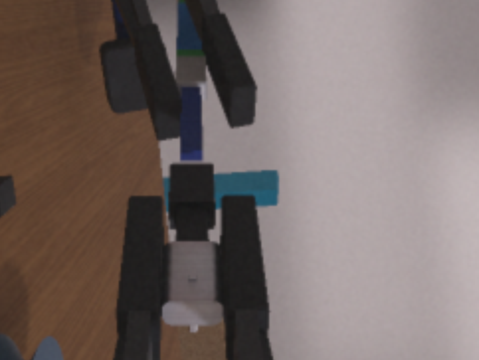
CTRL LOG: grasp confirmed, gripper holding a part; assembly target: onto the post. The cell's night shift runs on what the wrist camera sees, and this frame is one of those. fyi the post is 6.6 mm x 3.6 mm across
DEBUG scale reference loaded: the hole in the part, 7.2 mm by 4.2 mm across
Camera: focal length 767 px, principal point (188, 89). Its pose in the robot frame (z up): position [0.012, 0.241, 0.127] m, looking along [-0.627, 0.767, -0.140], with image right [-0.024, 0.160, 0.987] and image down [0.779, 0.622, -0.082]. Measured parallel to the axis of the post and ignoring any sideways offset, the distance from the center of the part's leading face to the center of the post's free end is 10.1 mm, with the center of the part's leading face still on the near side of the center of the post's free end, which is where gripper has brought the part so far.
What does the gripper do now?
It's lined up and straight, so push it straight on.
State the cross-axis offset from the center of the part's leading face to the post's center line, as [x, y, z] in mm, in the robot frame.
[0.0, 0.0, 0.0]
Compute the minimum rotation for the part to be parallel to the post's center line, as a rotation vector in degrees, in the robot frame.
[0, 0, 0]
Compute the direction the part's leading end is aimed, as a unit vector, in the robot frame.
[-0.93, 0.37, -0.08]
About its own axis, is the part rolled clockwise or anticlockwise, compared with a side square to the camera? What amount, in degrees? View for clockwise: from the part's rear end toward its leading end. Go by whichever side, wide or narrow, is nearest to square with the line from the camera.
0.0°
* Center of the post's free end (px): (191, 155)
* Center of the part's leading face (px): (191, 176)
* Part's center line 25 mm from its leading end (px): (192, 236)
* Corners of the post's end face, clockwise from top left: (179, 150), (203, 150), (203, 160), (179, 161)
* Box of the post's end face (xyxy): [179, 150, 203, 161]
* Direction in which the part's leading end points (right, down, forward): [0.00, -0.48, 0.88]
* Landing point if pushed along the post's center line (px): (191, 155)
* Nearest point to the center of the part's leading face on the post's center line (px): (191, 176)
